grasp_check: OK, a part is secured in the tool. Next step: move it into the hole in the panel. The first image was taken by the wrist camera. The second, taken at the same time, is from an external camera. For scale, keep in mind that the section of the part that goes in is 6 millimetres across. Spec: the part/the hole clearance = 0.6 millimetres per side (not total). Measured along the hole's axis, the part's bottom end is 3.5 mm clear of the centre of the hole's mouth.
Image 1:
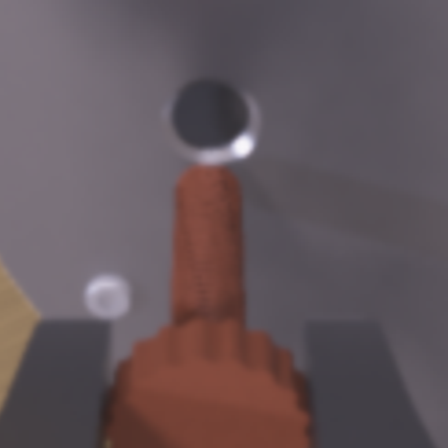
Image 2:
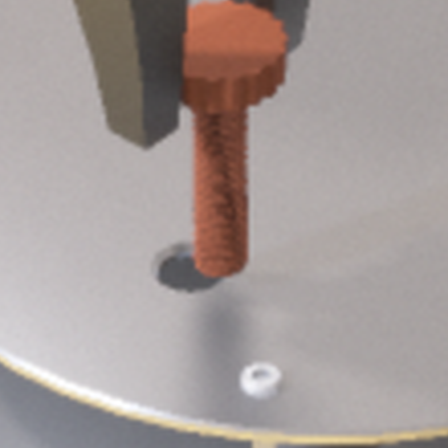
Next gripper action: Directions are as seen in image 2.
Shift the part 3.4 mm left and 3.4 mm farther from the camera. Then slide it straight in.
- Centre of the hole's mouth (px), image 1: (210, 121)
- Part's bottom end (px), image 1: (208, 189)
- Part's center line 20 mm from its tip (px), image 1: (208, 335)
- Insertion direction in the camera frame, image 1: [0.00, -0.48, 0.88]
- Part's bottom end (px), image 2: (221, 262)
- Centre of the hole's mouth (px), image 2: (190, 266)
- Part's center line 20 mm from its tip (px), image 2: (220, 121)
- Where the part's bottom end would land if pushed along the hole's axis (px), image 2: (221, 286)
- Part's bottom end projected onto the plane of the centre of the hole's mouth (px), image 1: (208, 167)
